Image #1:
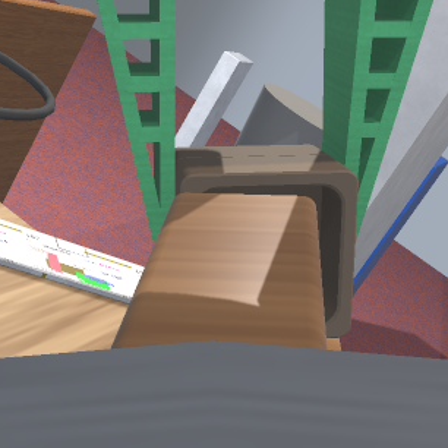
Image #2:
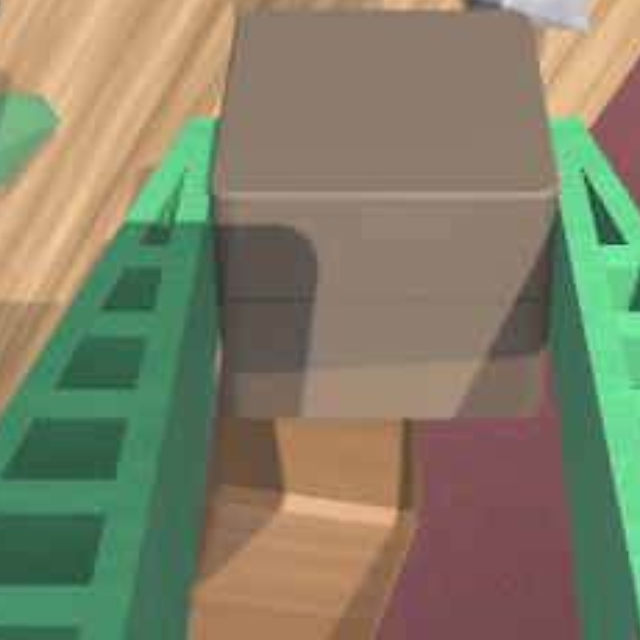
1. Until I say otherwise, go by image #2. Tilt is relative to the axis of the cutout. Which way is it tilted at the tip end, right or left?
right
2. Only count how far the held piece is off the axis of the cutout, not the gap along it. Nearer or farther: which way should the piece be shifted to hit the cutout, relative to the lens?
Farther
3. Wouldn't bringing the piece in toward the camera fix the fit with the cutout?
No
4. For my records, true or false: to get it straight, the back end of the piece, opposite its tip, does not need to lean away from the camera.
True
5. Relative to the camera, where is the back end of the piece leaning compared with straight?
Away from the camera
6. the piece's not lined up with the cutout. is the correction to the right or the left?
to the right
